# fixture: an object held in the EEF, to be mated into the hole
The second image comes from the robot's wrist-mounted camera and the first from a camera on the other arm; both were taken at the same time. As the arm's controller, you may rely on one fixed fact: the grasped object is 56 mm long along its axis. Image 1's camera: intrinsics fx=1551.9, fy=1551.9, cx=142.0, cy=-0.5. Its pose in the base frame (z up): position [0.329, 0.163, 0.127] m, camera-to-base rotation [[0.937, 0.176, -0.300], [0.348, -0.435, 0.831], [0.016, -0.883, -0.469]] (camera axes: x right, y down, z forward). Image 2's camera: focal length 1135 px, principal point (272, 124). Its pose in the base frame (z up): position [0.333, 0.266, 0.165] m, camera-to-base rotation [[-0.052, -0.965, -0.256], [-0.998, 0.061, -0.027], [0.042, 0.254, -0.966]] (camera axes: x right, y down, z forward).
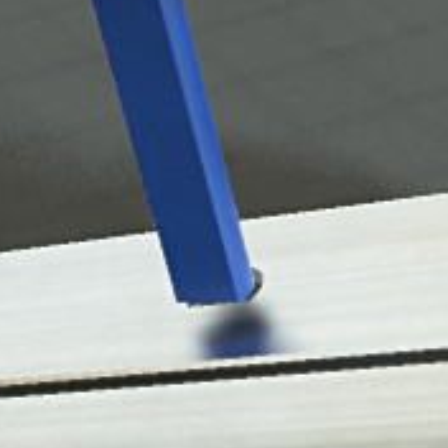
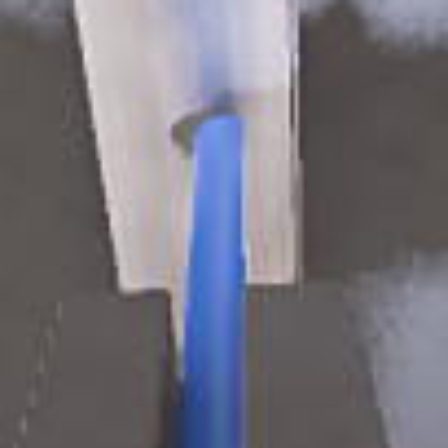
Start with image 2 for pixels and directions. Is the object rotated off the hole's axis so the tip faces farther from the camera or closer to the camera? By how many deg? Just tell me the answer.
Farther, 7°
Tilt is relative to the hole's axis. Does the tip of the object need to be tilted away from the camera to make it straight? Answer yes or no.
no
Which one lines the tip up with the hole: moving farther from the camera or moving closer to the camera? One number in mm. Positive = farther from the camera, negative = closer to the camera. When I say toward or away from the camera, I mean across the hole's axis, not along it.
1
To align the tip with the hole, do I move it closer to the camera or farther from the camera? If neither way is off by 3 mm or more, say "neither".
neither
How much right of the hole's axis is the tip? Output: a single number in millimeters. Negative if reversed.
3
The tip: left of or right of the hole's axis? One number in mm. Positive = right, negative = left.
3
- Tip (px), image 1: (215, 290)
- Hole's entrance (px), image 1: (225, 290)
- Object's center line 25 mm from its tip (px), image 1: (147, 36)
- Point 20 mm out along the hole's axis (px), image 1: (147, 100)
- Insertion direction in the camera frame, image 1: [0.35, 0.88, 0.31]
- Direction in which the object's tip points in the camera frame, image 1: [0.24, 0.91, 0.34]
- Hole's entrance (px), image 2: (200, 138)
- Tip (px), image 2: (226, 142)
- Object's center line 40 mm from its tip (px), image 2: (223, 398)
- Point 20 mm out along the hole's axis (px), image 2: (202, 261)
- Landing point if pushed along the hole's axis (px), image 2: (226, 131)
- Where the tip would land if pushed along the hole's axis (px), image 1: (222, 309)
